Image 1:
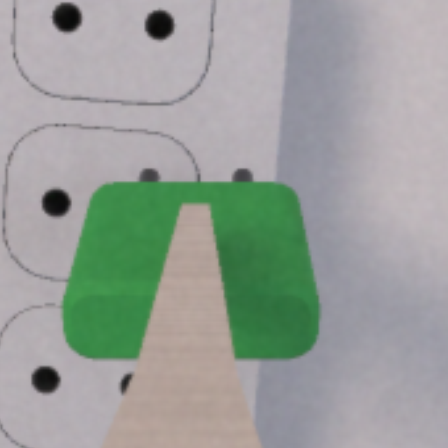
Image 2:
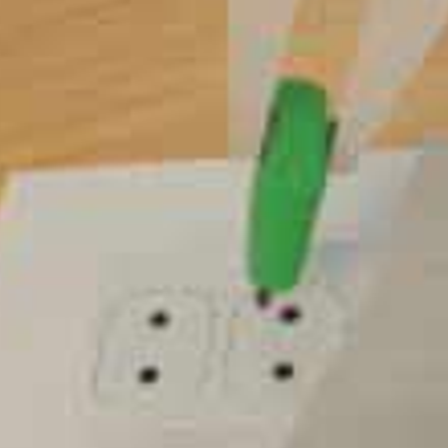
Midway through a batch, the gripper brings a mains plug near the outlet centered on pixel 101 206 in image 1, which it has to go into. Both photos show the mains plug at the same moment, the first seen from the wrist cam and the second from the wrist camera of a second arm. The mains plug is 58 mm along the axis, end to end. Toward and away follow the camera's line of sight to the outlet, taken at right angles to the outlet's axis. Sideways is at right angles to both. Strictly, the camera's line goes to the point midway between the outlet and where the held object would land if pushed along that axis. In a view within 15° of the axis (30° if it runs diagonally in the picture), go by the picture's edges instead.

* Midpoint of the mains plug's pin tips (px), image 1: (196,177)
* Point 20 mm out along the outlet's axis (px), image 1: (90,214)
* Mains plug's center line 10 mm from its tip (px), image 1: (195,196)
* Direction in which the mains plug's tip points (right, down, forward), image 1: [0.00, -0.46, 0.89]
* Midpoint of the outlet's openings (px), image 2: (287,342)
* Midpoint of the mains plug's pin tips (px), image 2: (262,276)
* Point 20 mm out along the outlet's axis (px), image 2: (272,298)
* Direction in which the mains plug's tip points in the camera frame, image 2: [-0.29, 0.63, 0.72]
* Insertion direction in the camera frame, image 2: [0.06, 0.64, 0.77]
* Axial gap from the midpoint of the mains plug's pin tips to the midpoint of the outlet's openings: 5.1 mm
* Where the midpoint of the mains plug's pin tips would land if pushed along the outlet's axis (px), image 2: (266,287)
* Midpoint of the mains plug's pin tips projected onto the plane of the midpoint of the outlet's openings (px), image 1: (196,176)
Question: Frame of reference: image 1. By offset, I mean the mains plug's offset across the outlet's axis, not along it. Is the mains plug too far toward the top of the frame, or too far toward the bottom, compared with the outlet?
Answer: Too far toward the top
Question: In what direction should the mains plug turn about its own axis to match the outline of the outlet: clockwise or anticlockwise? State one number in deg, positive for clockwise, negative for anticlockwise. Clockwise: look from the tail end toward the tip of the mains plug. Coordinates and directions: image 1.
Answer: 4.6
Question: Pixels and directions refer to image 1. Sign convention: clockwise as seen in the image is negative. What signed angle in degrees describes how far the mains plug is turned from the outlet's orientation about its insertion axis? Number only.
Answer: 4.6
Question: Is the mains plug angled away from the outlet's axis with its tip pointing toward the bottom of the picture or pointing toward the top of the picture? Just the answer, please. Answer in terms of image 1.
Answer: Up
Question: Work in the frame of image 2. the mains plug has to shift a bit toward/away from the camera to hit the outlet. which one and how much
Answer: toward, 20.9 mm
